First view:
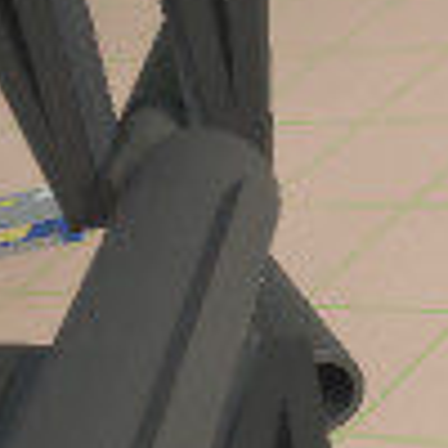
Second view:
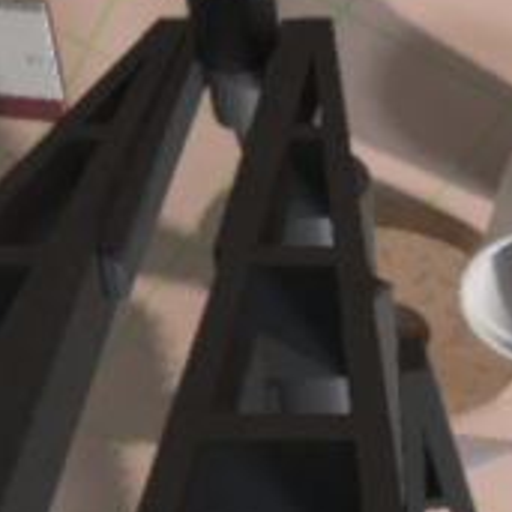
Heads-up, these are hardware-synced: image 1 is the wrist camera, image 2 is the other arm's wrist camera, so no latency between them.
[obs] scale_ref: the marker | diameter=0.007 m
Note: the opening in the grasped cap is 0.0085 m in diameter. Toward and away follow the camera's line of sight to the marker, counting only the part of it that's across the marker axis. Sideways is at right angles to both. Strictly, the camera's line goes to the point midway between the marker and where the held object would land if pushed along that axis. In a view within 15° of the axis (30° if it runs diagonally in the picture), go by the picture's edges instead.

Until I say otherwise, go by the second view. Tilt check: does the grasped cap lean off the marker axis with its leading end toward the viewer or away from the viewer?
Away

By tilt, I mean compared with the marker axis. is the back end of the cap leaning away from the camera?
no
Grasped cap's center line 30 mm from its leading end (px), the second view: (331, 384)
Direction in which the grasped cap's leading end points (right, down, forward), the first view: [0.01, -0.46, 0.89]
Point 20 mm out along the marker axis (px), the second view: (268, 288)

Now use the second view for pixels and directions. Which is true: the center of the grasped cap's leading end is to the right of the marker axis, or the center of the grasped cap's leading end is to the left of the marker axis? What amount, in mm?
Right, 5.9 mm

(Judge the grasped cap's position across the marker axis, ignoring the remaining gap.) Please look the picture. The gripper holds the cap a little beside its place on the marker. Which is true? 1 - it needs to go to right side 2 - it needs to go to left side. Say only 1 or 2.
2
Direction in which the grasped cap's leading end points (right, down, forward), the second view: [0.01, -0.82, -0.57]
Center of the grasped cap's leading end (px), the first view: (206, 197)
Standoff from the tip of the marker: 3.2 mm
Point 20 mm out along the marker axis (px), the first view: (94, 316)

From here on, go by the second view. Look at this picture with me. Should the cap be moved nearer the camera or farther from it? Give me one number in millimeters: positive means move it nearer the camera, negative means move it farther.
-2.0 mm
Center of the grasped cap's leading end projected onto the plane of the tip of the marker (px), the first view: (212, 180)
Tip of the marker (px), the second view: (250, 148)
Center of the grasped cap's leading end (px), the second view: (313, 179)
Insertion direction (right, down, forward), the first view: [0.01, -0.50, 0.86]
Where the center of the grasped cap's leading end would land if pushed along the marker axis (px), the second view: (311, 154)
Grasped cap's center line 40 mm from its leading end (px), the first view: (115, 437)
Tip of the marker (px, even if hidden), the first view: (139, 201)
